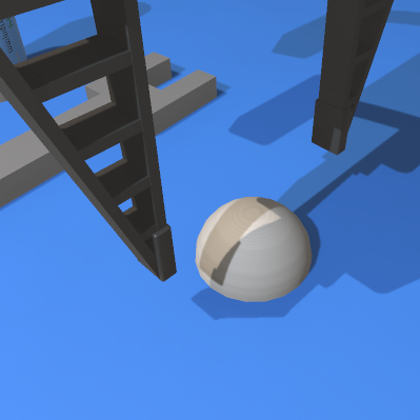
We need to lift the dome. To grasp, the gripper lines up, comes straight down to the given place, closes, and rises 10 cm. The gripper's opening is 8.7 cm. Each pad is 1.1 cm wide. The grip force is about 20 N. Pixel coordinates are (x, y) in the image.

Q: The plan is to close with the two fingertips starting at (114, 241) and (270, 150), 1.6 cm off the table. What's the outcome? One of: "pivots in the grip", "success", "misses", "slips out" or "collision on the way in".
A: misses
